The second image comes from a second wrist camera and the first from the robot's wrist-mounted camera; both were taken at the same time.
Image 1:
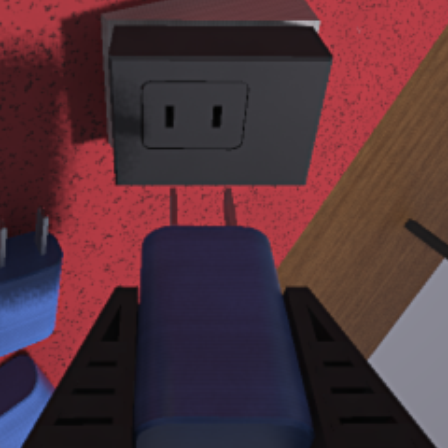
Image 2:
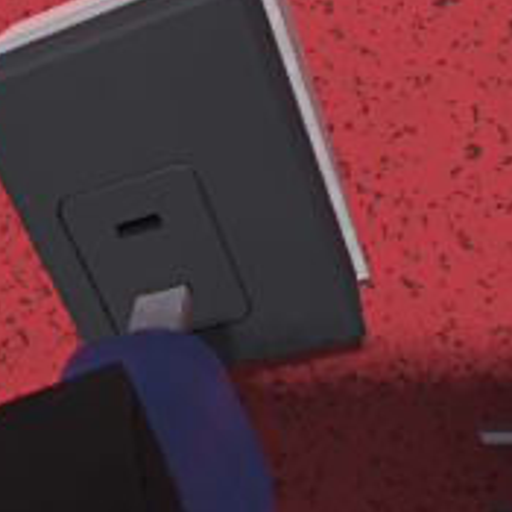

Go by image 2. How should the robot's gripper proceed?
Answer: Move the held mains plug 6.0 mm left and 4.5 mm farther from the camera. Then slide it straight in.

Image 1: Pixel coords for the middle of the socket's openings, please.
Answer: [193, 116]

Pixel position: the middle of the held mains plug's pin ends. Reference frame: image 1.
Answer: [199, 196]

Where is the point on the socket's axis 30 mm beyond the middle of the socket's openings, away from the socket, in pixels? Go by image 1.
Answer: [202, 199]

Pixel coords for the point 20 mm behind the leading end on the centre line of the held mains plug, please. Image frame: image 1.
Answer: [206, 270]

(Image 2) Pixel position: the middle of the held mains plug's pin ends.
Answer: [182, 336]

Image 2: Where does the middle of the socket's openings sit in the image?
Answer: [154, 261]

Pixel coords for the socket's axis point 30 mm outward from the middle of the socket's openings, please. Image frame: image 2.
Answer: [116, 397]

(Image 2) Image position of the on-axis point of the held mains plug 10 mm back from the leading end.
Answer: [173, 392]

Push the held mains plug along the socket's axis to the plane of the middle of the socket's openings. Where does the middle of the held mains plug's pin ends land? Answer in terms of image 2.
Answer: [199, 246]

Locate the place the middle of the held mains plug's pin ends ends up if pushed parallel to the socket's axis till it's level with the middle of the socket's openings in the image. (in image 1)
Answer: [193, 138]

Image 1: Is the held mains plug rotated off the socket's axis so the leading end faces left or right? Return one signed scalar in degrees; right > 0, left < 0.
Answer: 1

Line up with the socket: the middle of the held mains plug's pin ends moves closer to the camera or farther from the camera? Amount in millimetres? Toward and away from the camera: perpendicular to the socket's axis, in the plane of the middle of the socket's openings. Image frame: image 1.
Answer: 7.5 mm closer

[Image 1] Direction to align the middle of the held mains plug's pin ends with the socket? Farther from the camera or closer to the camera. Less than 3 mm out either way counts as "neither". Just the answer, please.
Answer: closer
